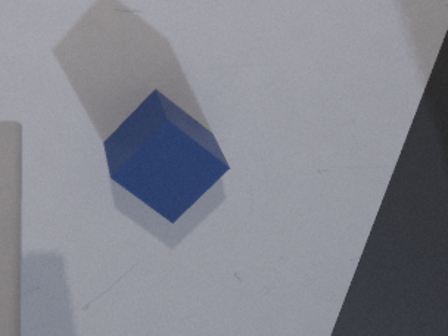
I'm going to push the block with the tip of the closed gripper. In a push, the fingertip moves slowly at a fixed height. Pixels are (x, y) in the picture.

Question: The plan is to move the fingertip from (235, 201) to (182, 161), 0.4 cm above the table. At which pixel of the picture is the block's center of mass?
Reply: (163, 154)

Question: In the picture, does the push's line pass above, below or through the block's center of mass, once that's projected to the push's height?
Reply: Through it

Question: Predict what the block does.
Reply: It slides along with almost no turn.
